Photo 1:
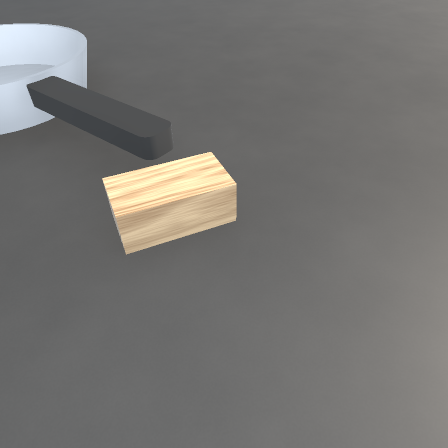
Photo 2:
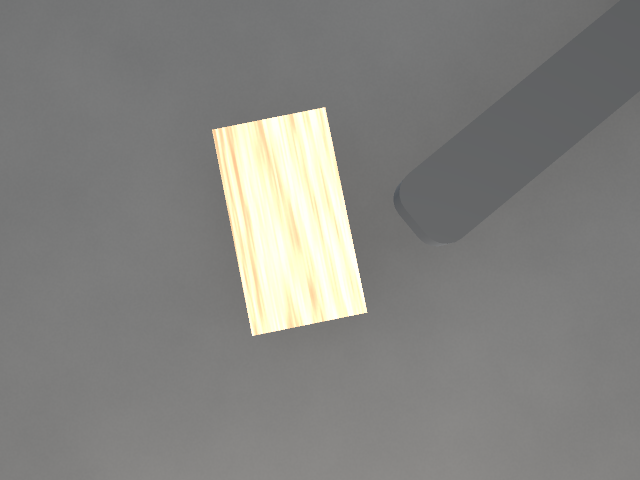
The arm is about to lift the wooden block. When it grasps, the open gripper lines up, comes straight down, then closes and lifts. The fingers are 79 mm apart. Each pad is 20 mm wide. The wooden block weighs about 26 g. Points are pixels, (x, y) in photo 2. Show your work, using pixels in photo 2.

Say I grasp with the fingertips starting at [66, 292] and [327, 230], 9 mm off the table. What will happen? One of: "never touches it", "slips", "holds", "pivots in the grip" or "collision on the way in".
Way in: a finger hits the wooden block at [324, 190].
Answer: collision on the way in
